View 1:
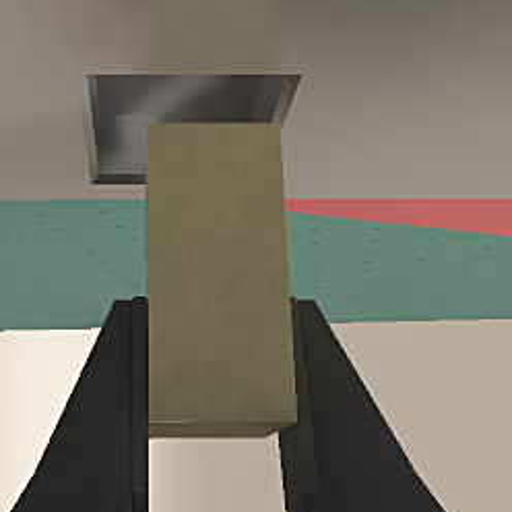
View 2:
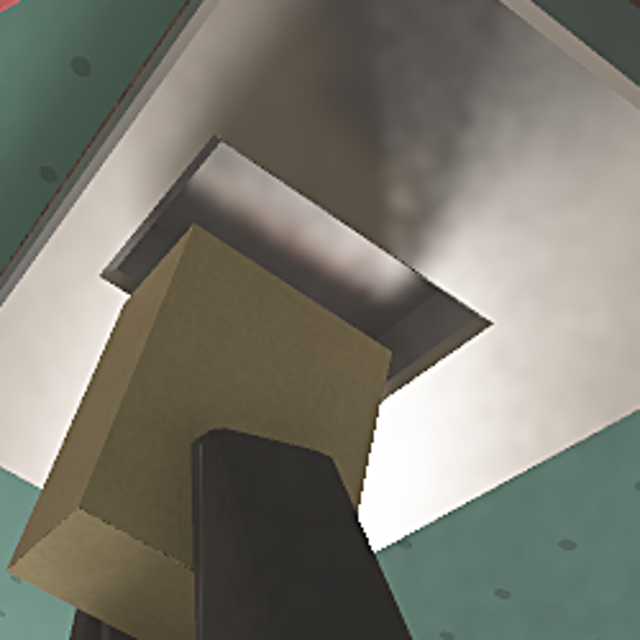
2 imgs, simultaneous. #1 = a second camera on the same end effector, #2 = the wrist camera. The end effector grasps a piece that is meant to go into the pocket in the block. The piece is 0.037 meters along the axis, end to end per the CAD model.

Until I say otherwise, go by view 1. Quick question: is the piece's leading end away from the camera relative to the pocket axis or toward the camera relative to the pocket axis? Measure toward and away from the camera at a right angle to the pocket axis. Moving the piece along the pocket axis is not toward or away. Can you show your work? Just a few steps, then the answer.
View 1: leading end at [205, 162], pocket at [181, 137]
View 2: leading end at [255, 326], pocket at [288, 298]
Let g be the gap along the axis, d the offset away from view 1's camera, and s the offset to the right in view 1
s ≈ 3.4 mm
In view 1 it looks 3.6 mm out along the axis: 0.92 g + 0.4 d - 0.01 s = 3.6
In view 2 it looks -2.7 mm across the axis (right is positive): -0.95 d - 0.32 s = -2.7
Solving: g = 3.2 mm, d = 1.7 mm
Answer: away
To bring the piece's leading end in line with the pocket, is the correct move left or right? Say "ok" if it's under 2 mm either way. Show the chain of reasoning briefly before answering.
Leading end at [205, 162], pocket at [181, 137]
Gap along the axis ≈ 3.2 mm
Pushed straight in, it lands at [205, 141]
Its miss has a component of 23.7 px right
Scale that way ≈ 7.05 px/mm
Offset = 23.7 / 7.05 = 3.4 mm
Answer: left
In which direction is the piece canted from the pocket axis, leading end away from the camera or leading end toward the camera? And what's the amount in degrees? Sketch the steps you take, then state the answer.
Leading end at [205, 162]
30 mm back along its center line: [212, 375]
If it were straight, that would be at [211, 375]
The difference has a component of 0.1 px away from the camera
At about 1.1 px/mm, that's 0.1 / 1.1 = 0.1 mm
Its tail end leans asin(0.1 / 30) = 0° that way
Answer: 0°
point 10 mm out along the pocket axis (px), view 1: [182, 204]
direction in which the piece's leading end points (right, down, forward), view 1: [0.00, -0.95, 0.30]
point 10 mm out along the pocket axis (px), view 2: [269, 362]
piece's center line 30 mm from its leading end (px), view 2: [184, 544]
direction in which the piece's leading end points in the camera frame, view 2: [0.25, -0.74, 0.62]
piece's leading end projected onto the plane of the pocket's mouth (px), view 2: [261, 307]
